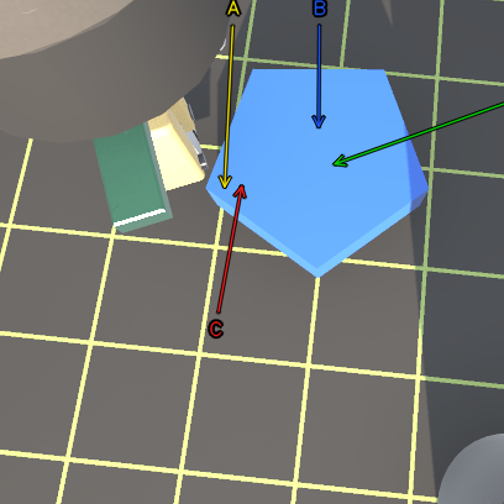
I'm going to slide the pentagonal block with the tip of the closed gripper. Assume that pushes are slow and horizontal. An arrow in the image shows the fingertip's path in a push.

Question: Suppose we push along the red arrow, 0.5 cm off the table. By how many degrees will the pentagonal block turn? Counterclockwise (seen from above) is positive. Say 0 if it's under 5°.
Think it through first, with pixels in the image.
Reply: The push goes from (218, 312) to (241, 186).
In the image, it goes mostly up.
The center of mass is at (318, 164).
The push's line passes left of the center of mass.
Pushing up, left of the center of mass, turns it clockwise.
Answer: -26
